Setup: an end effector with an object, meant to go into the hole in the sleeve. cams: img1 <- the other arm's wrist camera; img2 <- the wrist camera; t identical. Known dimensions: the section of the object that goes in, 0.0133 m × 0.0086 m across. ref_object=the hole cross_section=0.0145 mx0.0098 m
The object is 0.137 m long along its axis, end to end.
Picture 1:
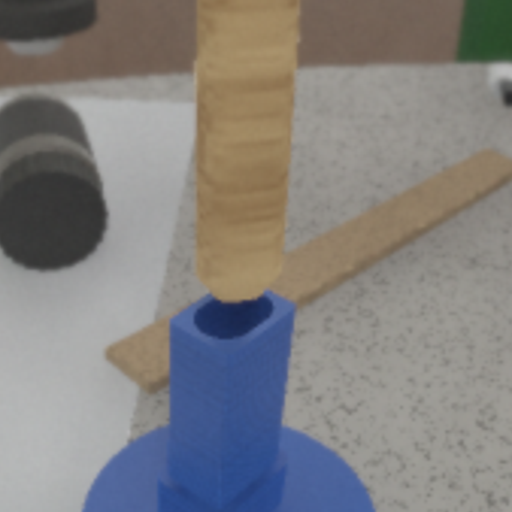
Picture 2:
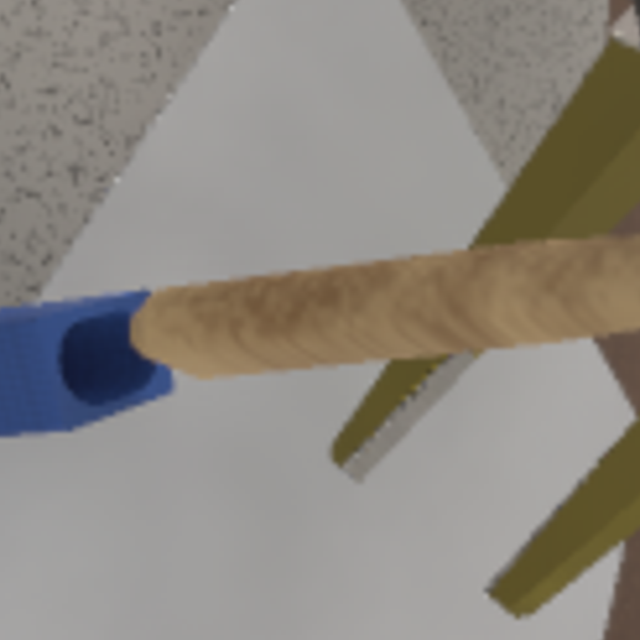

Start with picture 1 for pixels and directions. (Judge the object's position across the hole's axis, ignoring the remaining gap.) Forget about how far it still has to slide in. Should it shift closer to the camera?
No

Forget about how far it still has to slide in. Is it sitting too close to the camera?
Yes

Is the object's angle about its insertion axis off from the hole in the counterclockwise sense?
No.

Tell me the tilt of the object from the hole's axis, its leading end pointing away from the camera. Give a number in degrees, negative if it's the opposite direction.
1

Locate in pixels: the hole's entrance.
(233,312)

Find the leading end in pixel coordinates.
(237,290)

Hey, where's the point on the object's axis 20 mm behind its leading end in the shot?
(242,175)

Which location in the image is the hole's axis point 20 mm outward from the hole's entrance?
(240,203)

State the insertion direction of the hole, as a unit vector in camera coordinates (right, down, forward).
[0.00, 0.81, 0.59]

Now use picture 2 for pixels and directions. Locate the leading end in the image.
(155,337)

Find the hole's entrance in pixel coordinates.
(109,357)

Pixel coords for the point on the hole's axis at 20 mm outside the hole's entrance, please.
(258,340)

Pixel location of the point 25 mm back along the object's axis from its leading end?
(349,315)

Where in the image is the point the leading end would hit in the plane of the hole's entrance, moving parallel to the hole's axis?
(114,342)

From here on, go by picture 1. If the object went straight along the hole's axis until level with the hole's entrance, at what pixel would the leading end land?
(235,320)
